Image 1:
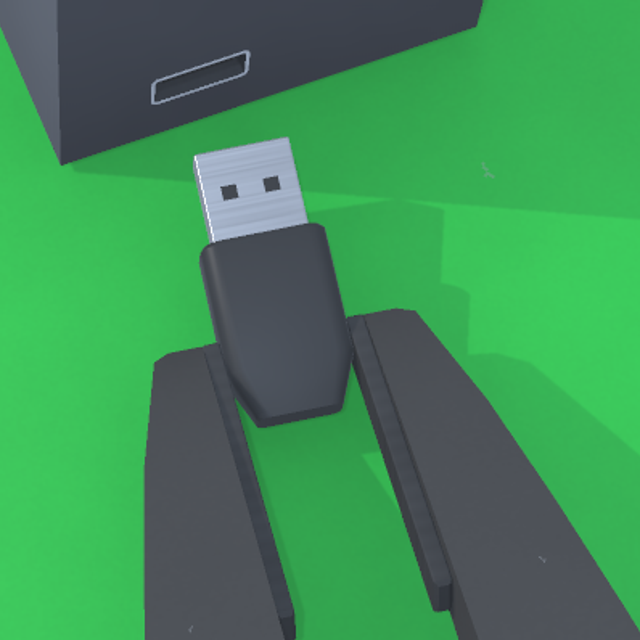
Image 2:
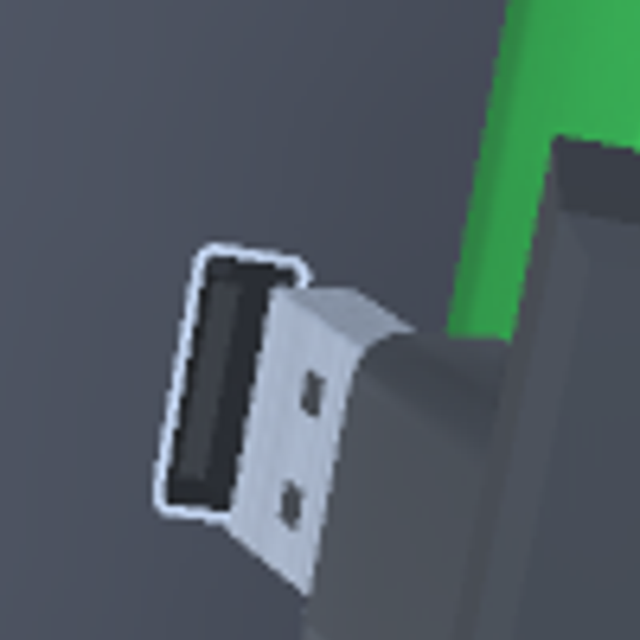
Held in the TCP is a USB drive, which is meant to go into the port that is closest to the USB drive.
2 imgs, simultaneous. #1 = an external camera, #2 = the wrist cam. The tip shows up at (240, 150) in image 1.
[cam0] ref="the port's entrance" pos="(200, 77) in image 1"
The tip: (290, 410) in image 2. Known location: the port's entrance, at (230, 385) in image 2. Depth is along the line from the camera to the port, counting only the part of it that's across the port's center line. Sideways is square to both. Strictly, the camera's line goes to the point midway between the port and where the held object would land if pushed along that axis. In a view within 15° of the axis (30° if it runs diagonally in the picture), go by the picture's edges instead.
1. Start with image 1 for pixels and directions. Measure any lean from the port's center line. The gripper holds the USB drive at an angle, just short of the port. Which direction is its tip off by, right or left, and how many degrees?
Right, 12 degrees
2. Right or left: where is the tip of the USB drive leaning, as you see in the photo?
right
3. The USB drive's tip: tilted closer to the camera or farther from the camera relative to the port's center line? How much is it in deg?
closer, 9°
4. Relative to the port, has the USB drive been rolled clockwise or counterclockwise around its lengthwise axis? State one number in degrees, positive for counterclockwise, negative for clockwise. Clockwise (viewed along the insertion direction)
4
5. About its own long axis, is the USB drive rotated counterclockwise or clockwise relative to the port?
counterclockwise
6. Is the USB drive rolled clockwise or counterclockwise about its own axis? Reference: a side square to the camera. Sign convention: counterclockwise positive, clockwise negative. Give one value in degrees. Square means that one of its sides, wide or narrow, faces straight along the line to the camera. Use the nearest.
-7
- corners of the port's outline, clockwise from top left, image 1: (155, 82), (246, 52), (244, 73), (154, 103)
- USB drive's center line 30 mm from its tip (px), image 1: (292, 380)
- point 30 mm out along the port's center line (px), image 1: (292, 273)
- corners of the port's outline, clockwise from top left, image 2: (205, 252), (301, 268), (255, 517), (160, 503)
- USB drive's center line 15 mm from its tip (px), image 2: (441, 522)
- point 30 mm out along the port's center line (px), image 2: (420, 484)
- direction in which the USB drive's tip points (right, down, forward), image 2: [-0.43, -0.34, 0.83]
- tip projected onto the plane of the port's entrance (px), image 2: (221, 374)
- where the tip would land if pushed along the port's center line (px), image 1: (203, 74)
